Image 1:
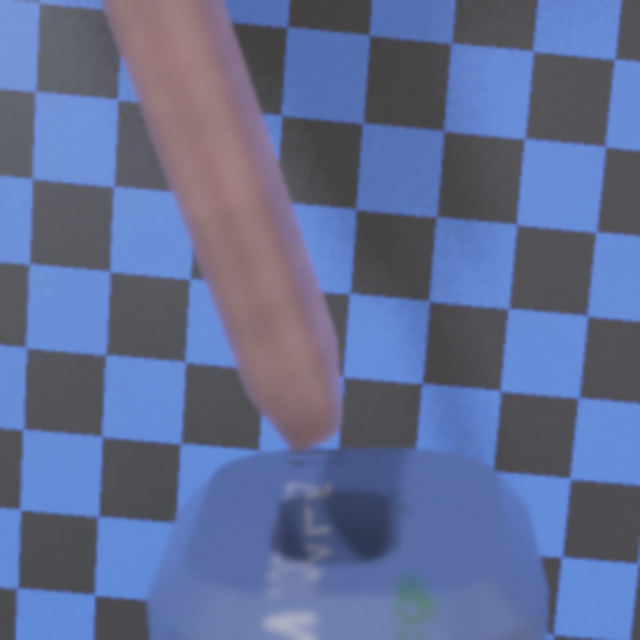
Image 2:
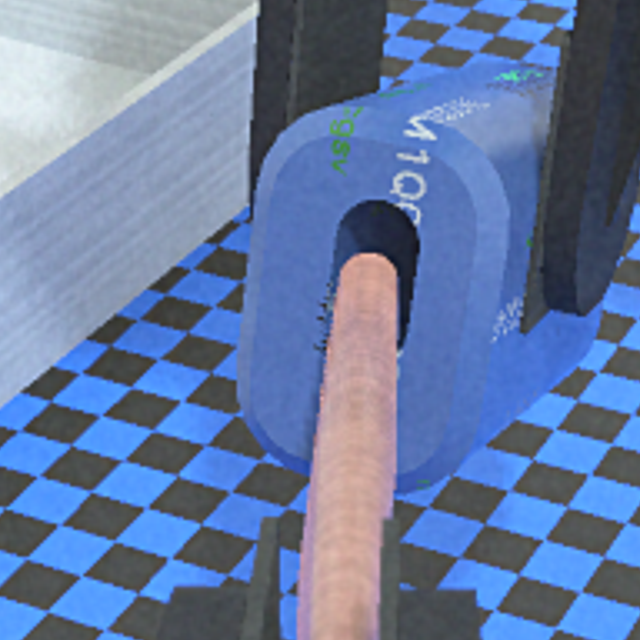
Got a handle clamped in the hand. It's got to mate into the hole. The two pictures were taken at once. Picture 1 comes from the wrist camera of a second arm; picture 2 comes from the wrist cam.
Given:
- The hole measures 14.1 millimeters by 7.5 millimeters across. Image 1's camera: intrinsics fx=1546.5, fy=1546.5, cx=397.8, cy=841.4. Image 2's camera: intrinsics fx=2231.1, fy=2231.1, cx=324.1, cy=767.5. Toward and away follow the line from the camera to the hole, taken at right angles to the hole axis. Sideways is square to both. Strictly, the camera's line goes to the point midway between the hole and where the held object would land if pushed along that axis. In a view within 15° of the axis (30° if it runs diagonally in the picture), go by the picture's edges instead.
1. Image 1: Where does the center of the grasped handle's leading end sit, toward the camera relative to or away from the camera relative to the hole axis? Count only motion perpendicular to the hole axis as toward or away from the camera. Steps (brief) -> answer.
Image 1: leading end at (316, 430), hole at (336, 524)
Image 2: leading end at (362, 311), hole at (372, 283)
Let g be the gap along the axis, d the offset away from image 1's camera, and s the offset to the right in image 1
s ≈ -1.1 mm
In image 1 it looks 5.4 mm out along the axis: 0.95 g + 0.31 d = 5.4
In image 2 it looks 1.6 mm across the axis (down is positive): 0.83 d - 0.56 s = 1.6
Solving: g = 5.3 mm, d = 1.2 mm
Final answer: Away
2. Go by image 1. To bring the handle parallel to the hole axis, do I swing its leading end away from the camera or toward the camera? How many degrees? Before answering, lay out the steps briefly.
If it were straight, the handle would be seen about 75° from end-on
It's seen about 77° from end-on
Its rear end leans 77 - 75 = 2° away from the camera, so its leading end points toward the camera
Final answer: Away, 2°
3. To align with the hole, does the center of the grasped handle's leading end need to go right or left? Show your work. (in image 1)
Leading end at (316, 430), hole at (336, 524)
Gap along the axis ≈ 5.3 mm
Pushed straight in, it lands at (318, 518)
Its miss has a component of 18.0 px left
Scale that way ≈ 16.77 px/mm
Offset = 18.0 / 16.77 = 1.1 mm
Final answer: Right
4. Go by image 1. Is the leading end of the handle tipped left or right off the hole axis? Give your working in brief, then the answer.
Leading end at (316, 430)
10 mm back along its center line: (255, 258)
If it were straight, that would be at (311, 248)
The difference has a component of 56.3 px left
At about 18.15 px/mm, that's 56.3 / 18.15 = 3.1 mm
Its rear end leans asin(3.1 / 10) = 18° that way, so its leading end points right
Final answer: Right
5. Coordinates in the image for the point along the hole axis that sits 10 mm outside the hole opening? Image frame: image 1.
(333, 352)
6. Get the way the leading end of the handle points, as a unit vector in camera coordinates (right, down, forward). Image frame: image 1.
[0.31, 0.83, 0.47]
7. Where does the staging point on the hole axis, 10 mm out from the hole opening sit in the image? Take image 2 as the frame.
(332, 304)
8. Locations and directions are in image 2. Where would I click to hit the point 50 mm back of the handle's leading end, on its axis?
(348, 498)
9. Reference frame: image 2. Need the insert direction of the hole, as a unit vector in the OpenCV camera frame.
[0.34, -0.36, 0.87]
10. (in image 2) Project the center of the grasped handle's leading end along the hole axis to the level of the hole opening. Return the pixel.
(382, 300)
